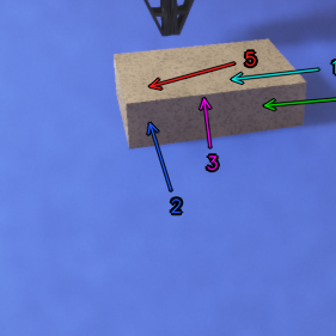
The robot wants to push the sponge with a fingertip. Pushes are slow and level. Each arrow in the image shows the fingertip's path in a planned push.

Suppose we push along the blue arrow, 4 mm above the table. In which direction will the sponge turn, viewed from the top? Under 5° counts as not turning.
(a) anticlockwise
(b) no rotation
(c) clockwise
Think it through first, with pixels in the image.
The push goes from (170, 190) to (150, 123).
In the image, it goes mostly up.
The center of mass is at (205, 88). Projected to the push's height, it's at (205, 103).
The push's line passes left of the center of mass.
Pushing up, left of the center of mass, turns it clockwise.
Answer: c
